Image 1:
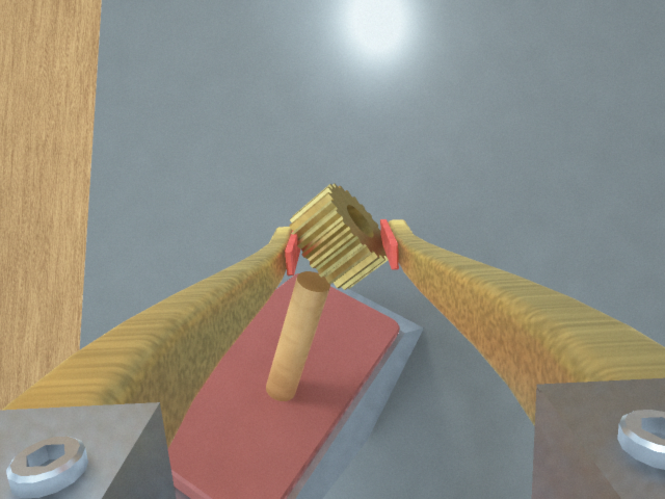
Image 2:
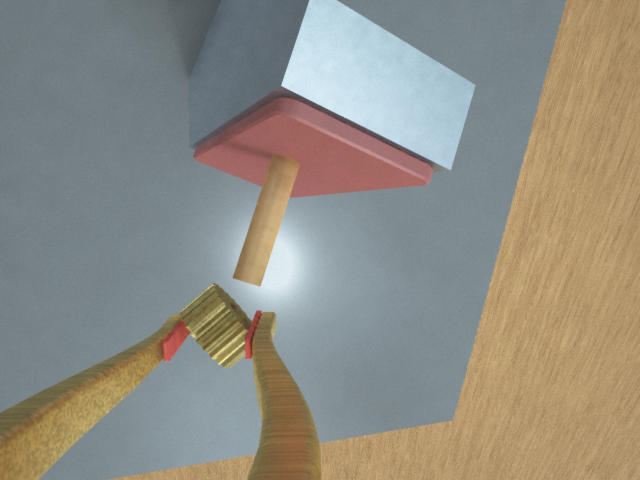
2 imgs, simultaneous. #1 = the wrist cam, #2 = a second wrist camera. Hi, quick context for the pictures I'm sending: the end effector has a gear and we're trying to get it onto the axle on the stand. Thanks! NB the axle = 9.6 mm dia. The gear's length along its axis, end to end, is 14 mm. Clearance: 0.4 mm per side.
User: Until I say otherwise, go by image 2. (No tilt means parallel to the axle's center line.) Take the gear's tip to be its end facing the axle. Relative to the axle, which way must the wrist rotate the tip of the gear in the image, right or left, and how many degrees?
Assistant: Left, 32 degrees

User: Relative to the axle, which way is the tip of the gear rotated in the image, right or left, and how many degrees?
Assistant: Right, 32 degrees
